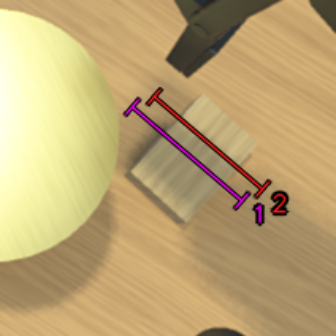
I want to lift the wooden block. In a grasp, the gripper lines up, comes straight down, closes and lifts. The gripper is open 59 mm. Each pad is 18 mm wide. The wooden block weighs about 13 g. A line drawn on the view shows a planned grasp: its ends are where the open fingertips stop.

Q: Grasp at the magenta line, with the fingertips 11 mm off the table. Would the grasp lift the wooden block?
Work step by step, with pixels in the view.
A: Open fingertips: (132, 106) and (241, 200)
Way in: clear.
The fingers overlap it by 6 mm from their tips.
Width at the pads: 29 mm
Once gripped, the pads press on it head-on.
Weight: about 13 g
Center of mass: (189, 160), 1 mm horizontally from the middle of where it's gripped
The pads can hold that.
Answer: Yes.
